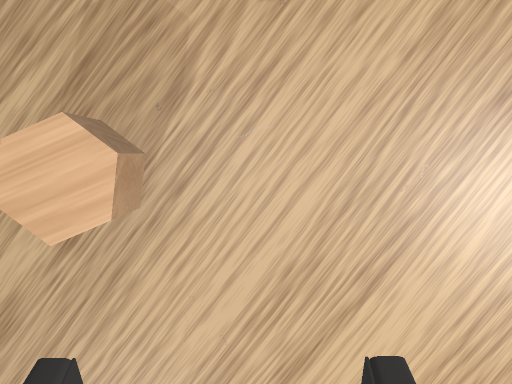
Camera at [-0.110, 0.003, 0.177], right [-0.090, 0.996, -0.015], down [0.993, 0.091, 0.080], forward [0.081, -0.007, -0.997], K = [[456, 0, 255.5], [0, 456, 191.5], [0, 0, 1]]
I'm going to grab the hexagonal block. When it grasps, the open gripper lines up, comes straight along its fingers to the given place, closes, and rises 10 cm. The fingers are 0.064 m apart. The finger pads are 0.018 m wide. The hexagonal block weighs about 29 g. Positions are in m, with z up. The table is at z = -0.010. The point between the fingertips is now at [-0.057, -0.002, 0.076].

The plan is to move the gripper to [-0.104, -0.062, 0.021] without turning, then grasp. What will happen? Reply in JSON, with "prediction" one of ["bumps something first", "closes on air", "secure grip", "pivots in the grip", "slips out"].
{"prediction": "secure grip"}

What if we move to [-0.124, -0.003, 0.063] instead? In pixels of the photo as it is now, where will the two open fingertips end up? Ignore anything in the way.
[116, 98] and [376, 94]

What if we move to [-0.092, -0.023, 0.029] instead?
[80, 204] and [276, 202]

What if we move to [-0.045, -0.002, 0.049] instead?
[117, 376] and [337, 375]
